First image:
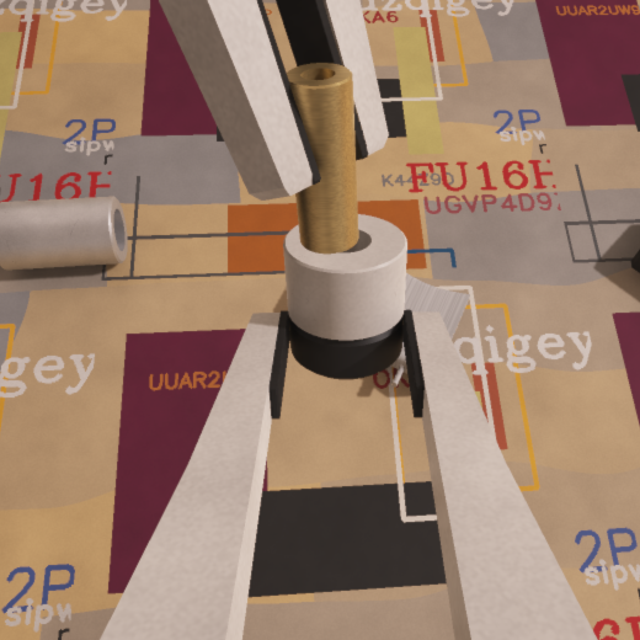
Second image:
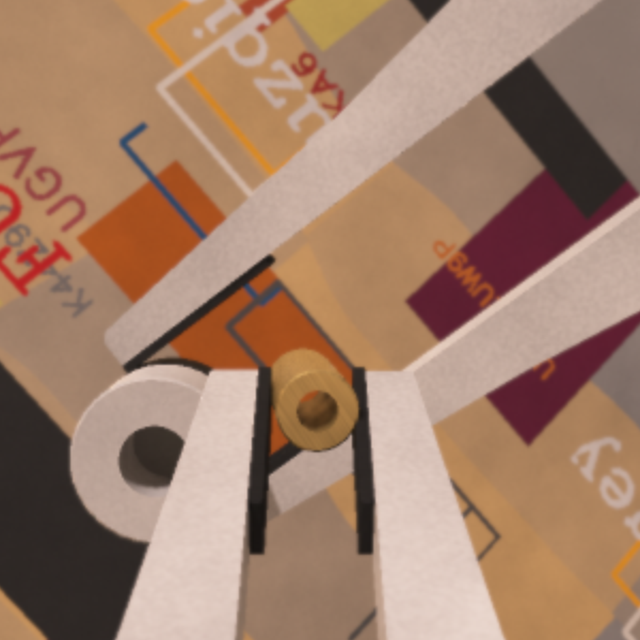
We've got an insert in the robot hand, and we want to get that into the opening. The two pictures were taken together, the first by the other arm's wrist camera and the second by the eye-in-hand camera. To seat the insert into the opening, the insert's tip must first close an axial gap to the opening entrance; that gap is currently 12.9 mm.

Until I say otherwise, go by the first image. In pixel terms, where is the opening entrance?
[345, 240]

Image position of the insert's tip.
[329, 237]

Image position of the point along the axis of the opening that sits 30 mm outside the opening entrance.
[343, 74]

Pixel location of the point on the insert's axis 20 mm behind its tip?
[320, 106]

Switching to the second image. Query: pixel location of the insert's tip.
[302, 384]

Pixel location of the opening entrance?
[155, 461]

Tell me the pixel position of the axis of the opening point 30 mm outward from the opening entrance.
[121, 513]

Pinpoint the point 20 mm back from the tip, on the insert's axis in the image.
[314, 405]

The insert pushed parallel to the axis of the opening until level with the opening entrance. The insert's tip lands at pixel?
[303, 371]

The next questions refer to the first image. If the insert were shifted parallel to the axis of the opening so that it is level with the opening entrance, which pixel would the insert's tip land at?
[331, 309]

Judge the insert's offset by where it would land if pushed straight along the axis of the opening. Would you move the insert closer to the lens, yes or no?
No

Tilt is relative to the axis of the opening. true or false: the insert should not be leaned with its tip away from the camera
true

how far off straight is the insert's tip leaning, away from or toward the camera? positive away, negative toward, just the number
+4°

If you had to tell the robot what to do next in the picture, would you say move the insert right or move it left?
I'd say move it right.

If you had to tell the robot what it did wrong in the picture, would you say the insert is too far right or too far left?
I'd say it's too far left.

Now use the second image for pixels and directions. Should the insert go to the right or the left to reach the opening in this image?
The left

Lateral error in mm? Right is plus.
20.3 mm
